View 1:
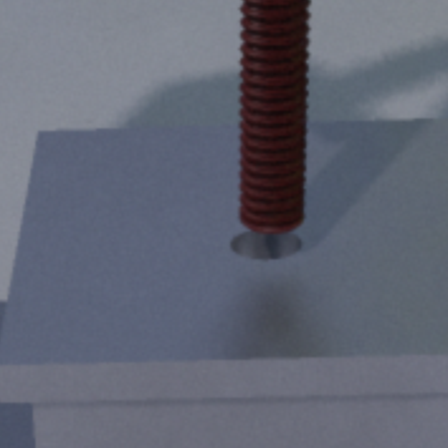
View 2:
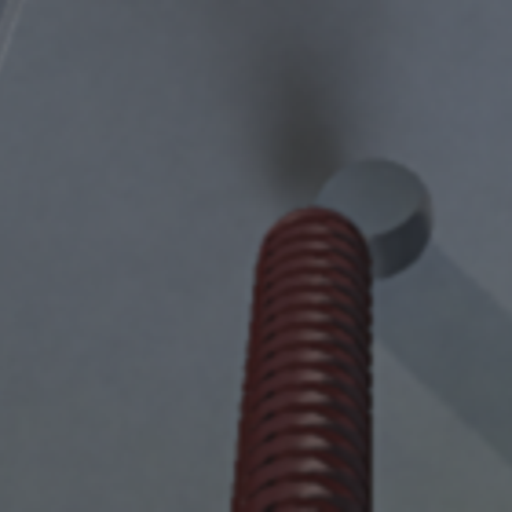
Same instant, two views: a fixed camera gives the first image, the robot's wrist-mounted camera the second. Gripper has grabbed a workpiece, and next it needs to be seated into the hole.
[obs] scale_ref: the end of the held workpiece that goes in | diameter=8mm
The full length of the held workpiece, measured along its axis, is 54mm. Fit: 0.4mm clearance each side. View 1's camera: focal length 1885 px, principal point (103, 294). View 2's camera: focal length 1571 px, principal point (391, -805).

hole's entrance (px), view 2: (373, 219)
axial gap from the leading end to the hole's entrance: 5 mm
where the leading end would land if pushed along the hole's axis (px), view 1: (272, 259)
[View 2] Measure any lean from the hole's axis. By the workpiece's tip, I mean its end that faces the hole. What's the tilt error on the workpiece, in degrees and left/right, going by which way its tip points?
4° right
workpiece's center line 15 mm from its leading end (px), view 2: (305, 438)
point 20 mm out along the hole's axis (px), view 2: (395, 446)
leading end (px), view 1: (271, 219)
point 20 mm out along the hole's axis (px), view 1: (264, 91)
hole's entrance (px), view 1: (266, 244)
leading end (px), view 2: (314, 260)
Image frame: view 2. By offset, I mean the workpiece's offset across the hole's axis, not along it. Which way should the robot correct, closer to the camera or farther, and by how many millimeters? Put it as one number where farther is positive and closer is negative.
+1 mm
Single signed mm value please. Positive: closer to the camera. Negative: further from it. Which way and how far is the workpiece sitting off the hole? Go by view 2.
1
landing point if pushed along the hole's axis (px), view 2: (311, 208)
